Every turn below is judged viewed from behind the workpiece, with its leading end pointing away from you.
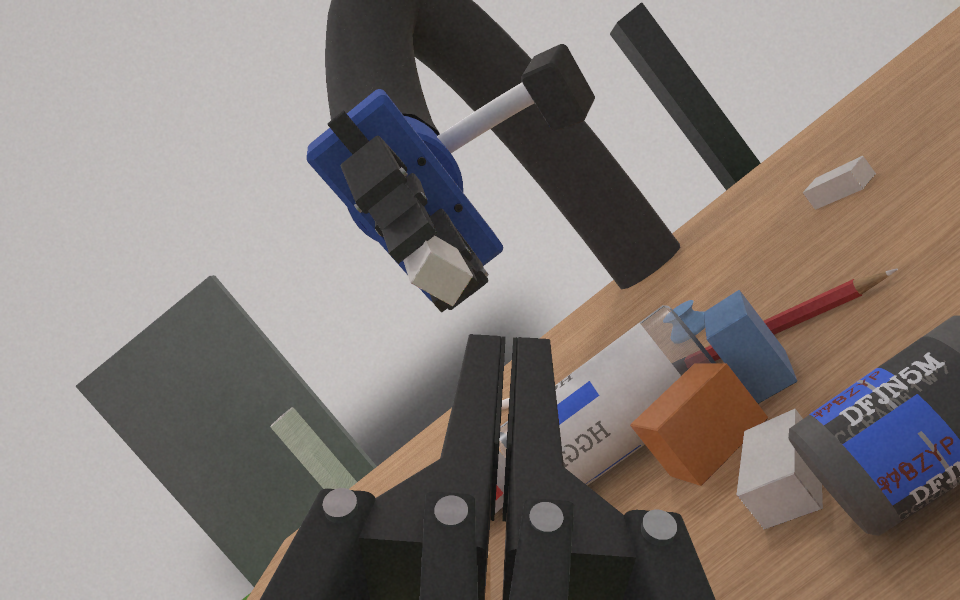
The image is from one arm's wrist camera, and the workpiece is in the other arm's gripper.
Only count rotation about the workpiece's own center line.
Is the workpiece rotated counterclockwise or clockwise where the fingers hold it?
clockwise
